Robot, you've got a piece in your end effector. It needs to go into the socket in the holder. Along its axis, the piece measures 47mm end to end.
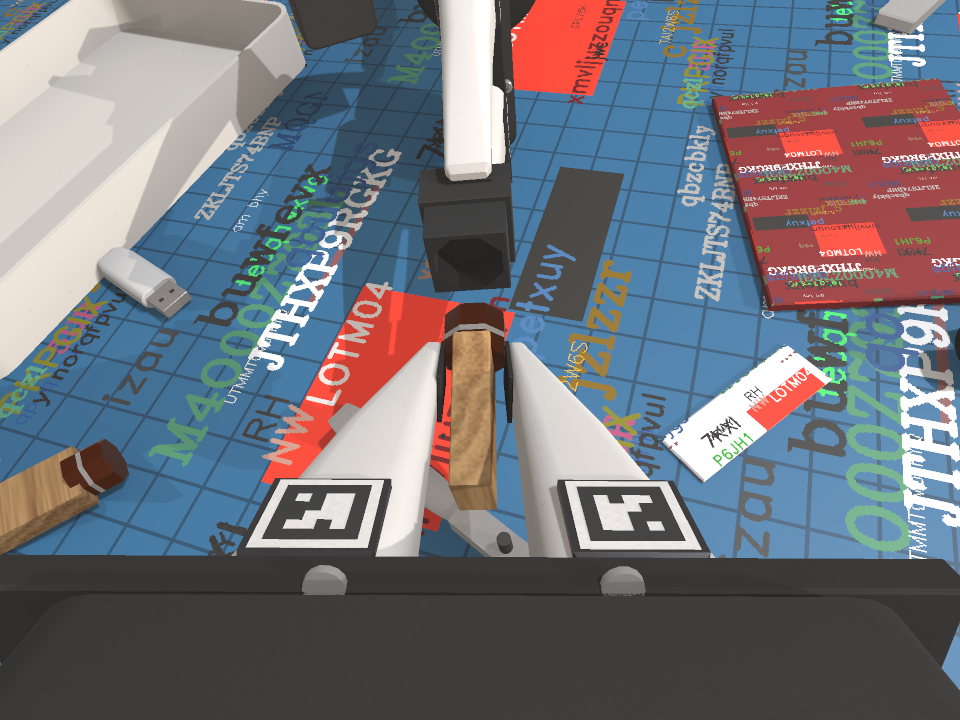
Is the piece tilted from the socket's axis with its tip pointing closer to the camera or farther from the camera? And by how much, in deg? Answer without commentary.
closer, 7°
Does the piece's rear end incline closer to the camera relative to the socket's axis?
no
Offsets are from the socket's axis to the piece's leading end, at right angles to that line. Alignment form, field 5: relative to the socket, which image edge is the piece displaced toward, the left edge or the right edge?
Right edge
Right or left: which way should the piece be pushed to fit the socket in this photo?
It should be pushed to the left.
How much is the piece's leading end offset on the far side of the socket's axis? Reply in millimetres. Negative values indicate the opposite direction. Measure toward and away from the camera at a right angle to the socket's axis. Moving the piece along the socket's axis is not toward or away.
+11
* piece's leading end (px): (475, 318)
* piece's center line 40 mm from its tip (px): (474, 466)
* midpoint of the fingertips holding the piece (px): (474, 361)
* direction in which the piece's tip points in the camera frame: [0.00, -0.88, 0.47]
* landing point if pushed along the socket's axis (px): (475, 293)
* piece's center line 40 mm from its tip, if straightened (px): (474, 457)
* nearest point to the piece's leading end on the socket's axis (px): (468, 289)
